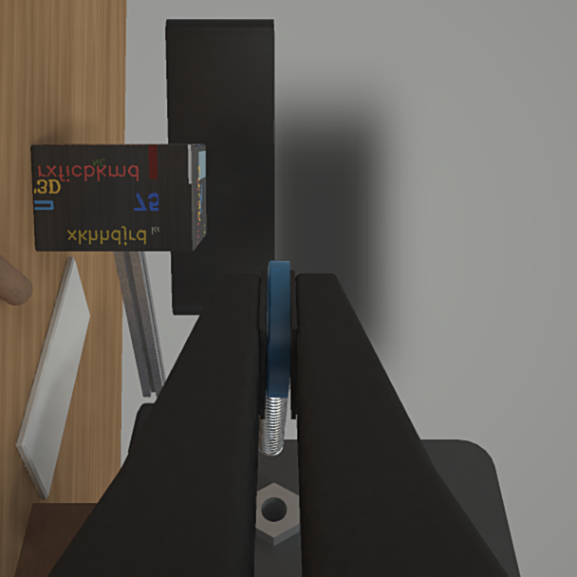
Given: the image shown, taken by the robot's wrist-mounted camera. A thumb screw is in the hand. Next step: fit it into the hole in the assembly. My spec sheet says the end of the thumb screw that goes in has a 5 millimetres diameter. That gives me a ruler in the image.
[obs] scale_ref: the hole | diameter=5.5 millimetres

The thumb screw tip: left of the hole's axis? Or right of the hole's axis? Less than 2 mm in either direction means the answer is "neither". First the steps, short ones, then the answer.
Tip at (270, 444), hole at (273, 509)
Gap along the axis ≈ 27.8 mm
Pushed straight in, it lands at (271, 515)
Its miss has a component of 2.8 px left
Scale that way ≈ 4.76 px/mm
Offset = 2.8 / 4.76 = 0.6 mm
Final answer: neither
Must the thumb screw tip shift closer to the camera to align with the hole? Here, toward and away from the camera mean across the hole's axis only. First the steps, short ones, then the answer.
Tip at (270, 444), hole at (273, 509)
Gap along the axis ≈ 27.8 mm
Pushed straight in, it lands at (271, 515)
Its miss has a component of 6.5 px closer to the camera
Scale that way ≈ 4.51 px/mm
Offset = 6.5 / 4.51 = 1.4 mm
Final answer: no
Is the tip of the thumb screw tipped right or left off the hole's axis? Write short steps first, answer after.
Tip at (270, 444)
30 mm back along its center line: (275, 361)
If it were straight, that would be at (268, 340)
The difference has a component of 6.4 px right
At about 6.46 px/mm, that's 6.4 / 6.46 = 1.0 mm
Its tail end leans asin(1.0 / 30) = 2° that way, so its tip points left
Final answer: left
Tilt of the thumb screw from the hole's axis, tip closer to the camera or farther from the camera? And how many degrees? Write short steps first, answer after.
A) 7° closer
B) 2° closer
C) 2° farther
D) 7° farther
Tip at (270, 444)
30 mm back along its center line: (275, 361)
If it were straight, that would be at (268, 340)
The difference has a component of 19.8 px closer to the camera
At about 5.12 px/mm, that's 19.8 / 5.12 = 3.9 mm
Its tail end leans asin(3.9 / 30) = 7° that way, so its tip points farther from the camera
Final answer: D
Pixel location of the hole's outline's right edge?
(287, 509)
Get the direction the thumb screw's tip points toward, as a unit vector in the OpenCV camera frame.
[-0.04, 0.63, 0.78]
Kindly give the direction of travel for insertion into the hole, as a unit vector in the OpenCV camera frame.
[0.00, 0.72, 0.69]
